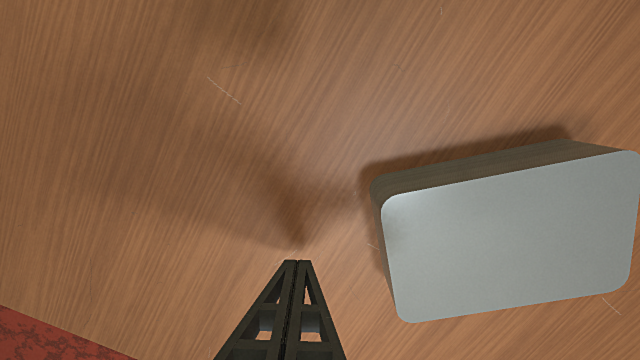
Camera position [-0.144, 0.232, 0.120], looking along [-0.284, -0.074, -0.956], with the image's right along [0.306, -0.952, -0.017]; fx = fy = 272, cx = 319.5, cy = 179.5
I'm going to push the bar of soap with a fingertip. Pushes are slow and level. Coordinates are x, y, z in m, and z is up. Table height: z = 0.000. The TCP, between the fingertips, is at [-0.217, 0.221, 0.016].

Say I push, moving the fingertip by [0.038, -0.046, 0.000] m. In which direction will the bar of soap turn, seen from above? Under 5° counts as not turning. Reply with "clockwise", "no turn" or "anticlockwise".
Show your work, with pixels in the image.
The push goes from [297, 267] to [429, 224].
In the image, it goes mostly right.
The center of mass is at [488, 229]. Projected to the push's height, it's at [491, 232].
The push's line passes above the center of mass.
Pushing right, above the center of mass, turns it clockwise.
Answer: clockwise

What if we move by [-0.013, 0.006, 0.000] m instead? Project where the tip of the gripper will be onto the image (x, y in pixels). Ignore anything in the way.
[277, 288]

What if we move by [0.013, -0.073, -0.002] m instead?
[459, 285]

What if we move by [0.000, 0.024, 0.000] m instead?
[245, 253]

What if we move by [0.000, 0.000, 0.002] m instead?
[297, 270]
